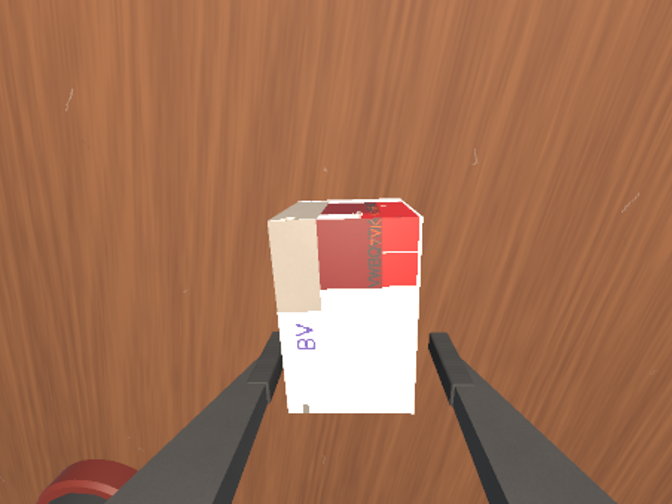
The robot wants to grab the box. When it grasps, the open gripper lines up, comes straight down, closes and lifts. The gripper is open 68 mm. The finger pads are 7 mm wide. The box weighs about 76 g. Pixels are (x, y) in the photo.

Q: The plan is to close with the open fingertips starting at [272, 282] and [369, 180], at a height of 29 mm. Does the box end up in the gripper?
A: No
